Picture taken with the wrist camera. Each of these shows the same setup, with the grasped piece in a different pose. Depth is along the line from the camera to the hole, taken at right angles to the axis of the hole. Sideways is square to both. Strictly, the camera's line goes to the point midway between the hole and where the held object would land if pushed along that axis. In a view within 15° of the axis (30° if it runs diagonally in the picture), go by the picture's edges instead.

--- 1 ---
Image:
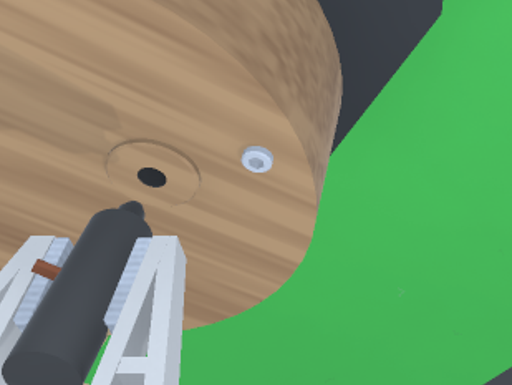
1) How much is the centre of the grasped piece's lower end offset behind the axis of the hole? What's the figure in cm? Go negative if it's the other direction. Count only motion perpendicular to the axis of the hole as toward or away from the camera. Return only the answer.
-0.13

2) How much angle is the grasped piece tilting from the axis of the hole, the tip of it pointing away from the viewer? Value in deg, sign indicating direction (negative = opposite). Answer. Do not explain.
+9

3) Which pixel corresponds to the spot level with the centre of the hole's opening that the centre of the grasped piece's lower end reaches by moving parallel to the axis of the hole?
(150, 171)

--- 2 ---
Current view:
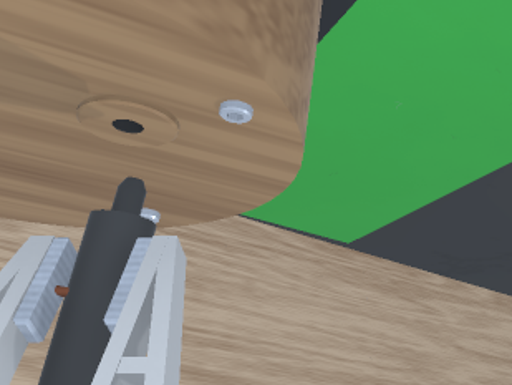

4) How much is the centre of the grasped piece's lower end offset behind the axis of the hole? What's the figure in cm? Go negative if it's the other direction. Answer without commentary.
-0.20

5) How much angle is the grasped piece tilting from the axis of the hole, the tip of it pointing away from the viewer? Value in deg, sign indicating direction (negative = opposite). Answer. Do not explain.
-6

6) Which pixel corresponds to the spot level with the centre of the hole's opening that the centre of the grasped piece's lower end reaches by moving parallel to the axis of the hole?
(147, 124)

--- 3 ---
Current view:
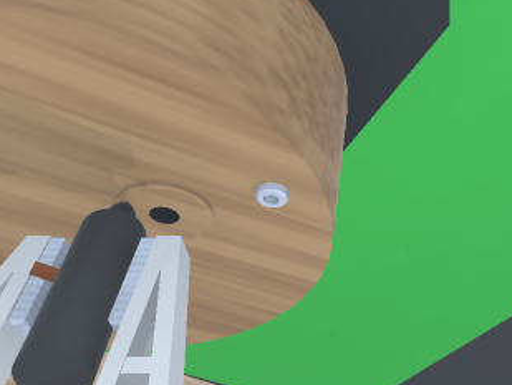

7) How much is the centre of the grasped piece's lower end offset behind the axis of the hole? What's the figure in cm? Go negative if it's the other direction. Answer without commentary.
-0.13

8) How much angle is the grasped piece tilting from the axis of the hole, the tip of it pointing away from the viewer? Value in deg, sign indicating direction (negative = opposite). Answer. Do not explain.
+17

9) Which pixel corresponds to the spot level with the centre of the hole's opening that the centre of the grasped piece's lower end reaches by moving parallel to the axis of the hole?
(126, 202)

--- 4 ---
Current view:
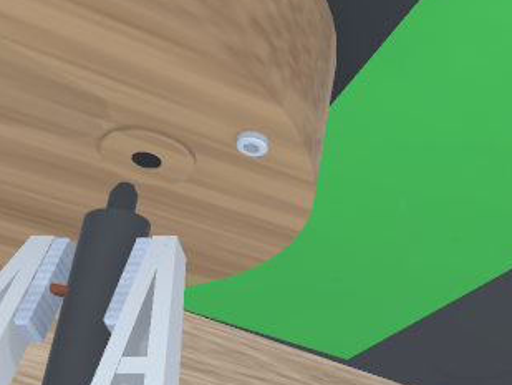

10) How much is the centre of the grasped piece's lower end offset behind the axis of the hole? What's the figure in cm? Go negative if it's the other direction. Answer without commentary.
-0.33

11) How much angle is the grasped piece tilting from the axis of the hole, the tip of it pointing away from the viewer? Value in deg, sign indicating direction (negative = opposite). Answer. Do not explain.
-2

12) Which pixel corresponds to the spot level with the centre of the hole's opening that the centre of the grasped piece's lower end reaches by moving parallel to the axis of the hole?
(139, 146)

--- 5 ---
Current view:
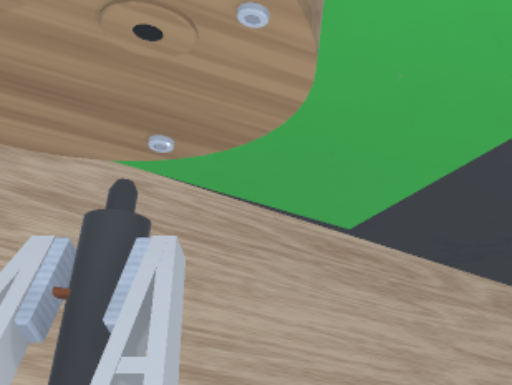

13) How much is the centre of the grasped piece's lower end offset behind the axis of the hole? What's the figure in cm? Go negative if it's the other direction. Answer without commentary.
+0.33

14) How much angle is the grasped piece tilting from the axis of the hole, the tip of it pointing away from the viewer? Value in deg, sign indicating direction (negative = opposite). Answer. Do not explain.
-1

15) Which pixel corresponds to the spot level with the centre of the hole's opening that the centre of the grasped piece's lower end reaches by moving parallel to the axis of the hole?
(156, 46)

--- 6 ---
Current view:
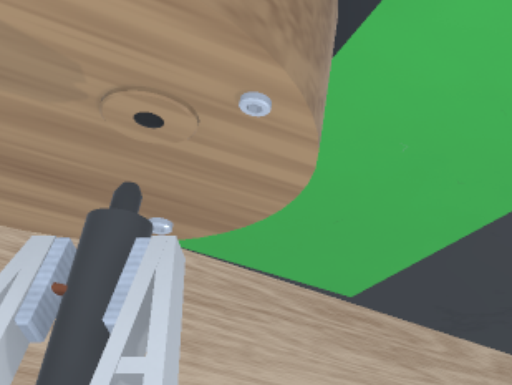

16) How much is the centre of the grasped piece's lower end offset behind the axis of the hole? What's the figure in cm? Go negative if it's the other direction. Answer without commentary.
0.00

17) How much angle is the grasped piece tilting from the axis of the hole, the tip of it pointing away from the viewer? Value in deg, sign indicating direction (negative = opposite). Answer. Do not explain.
0

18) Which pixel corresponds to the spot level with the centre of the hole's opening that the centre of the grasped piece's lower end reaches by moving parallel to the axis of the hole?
(148, 120)

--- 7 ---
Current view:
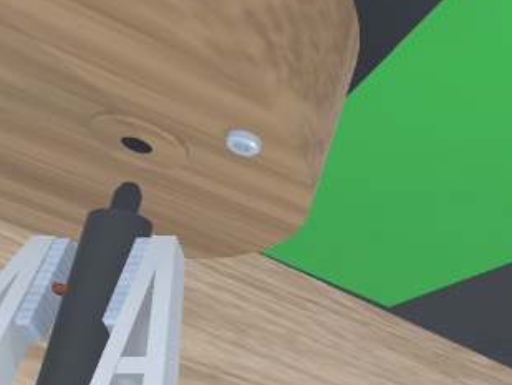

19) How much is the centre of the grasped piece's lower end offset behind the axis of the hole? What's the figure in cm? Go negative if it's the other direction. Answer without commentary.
+0.27

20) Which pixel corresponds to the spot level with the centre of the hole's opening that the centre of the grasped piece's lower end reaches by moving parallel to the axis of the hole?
(144, 156)

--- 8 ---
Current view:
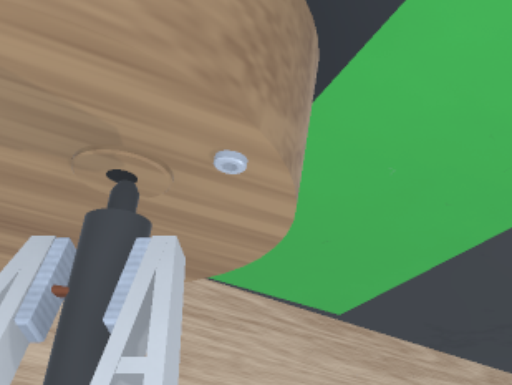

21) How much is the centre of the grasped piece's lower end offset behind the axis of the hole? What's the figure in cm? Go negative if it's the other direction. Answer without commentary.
-0.39

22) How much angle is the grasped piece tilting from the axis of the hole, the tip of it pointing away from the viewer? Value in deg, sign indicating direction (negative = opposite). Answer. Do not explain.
-1

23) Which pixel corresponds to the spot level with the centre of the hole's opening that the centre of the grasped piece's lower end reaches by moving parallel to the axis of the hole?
(132, 167)
